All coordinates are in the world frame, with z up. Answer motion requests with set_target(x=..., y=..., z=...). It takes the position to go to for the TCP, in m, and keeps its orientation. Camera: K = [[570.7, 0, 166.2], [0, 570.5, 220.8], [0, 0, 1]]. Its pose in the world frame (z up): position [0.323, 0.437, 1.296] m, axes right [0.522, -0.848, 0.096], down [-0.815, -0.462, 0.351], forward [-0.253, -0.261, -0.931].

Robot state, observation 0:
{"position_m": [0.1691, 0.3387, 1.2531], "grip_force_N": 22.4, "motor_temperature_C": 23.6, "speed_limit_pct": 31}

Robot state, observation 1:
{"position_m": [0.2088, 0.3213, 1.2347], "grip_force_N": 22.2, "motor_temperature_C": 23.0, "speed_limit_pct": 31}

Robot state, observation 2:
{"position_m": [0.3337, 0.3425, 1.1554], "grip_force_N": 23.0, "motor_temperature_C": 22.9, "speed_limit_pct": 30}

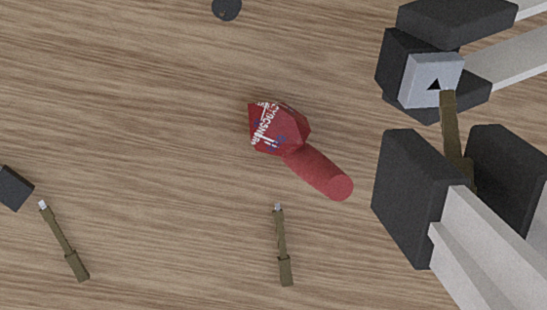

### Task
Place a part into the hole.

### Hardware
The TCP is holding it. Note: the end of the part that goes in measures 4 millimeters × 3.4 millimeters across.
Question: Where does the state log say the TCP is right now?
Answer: [0.3337, 0.3425, 1.1554]
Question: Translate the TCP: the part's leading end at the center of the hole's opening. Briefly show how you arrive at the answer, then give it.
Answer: Now at [0.3337, 0.3425, 1.1554]
Move by [0.0007, 0.0010, -0.0062]
x: 0.3337 + 0.0007 = 0.3344
y: 0.3425 + 0.0010 = 0.3435
z: 1.1554 - 0.0062 = 1.1492
Final answer: set_target(x=0.3344, y=0.3435, z=1.1492)
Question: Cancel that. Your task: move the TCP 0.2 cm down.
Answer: set_target(x=0.3337, y=0.3425, z=1.1534)
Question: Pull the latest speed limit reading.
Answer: 30%
